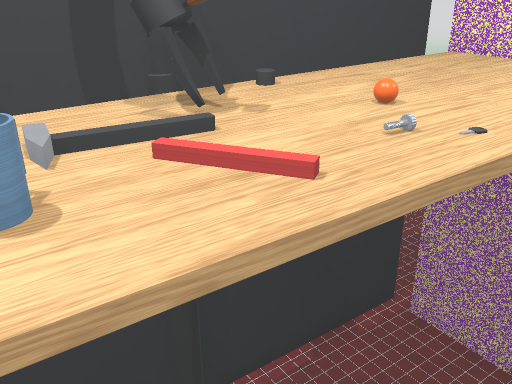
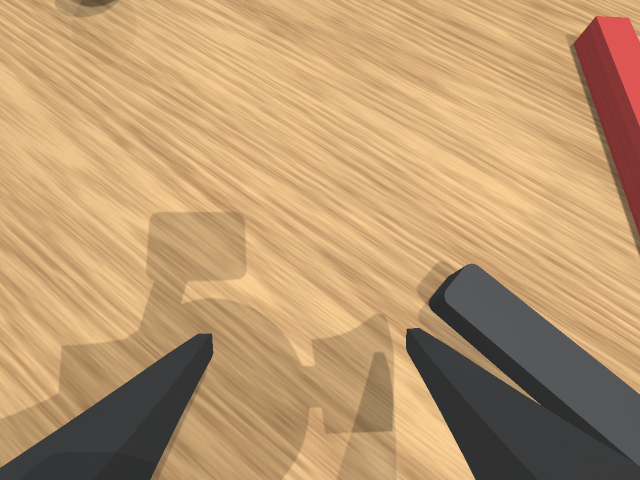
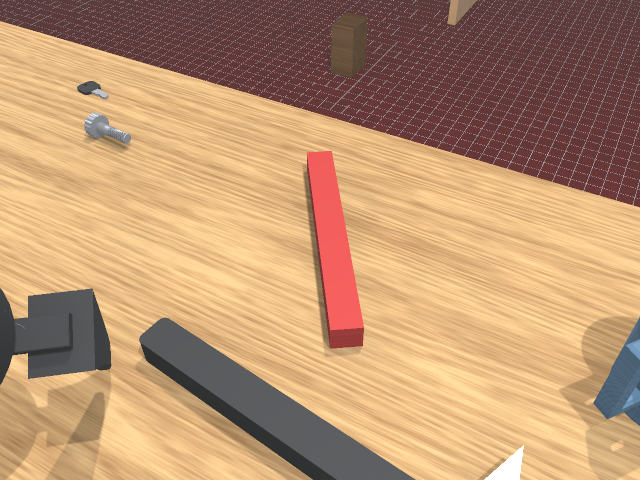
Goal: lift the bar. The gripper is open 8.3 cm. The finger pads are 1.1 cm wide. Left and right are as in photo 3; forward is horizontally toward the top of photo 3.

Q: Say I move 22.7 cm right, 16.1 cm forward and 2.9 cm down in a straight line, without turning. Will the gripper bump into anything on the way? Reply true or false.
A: true
